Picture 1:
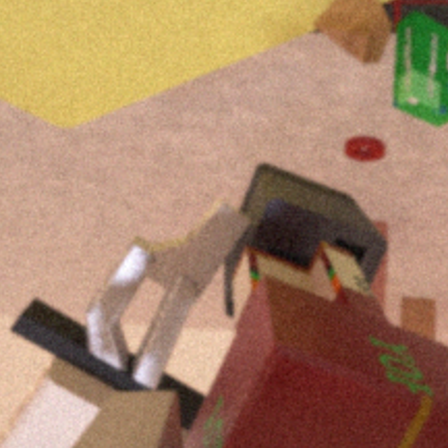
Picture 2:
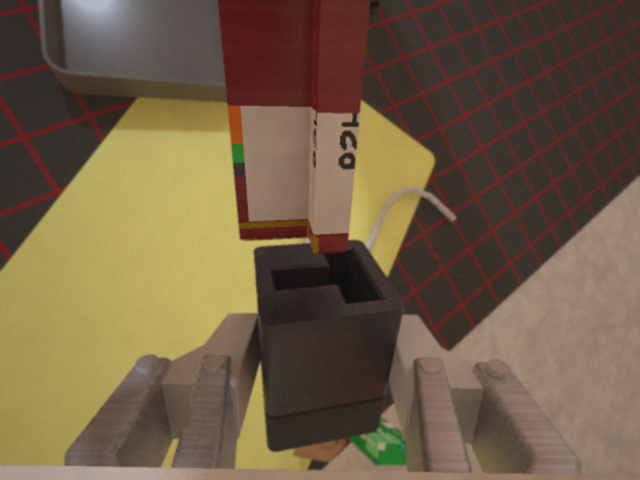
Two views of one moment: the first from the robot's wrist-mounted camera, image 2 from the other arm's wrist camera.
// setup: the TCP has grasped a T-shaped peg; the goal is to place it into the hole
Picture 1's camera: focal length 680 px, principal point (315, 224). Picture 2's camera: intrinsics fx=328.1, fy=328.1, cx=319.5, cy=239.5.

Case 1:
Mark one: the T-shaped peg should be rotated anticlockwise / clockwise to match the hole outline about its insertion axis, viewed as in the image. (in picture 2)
anticlockwise
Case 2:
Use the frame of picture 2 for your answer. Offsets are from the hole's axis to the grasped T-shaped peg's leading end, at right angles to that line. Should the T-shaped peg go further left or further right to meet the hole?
right
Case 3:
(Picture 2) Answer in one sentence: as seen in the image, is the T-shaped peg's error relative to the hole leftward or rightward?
Its error is leftward.
